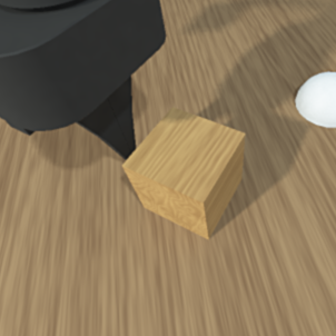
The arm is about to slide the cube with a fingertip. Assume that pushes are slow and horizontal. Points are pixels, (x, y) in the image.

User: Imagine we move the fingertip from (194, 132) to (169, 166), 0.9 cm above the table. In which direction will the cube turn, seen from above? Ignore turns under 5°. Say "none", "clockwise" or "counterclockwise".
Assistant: counterclockwise
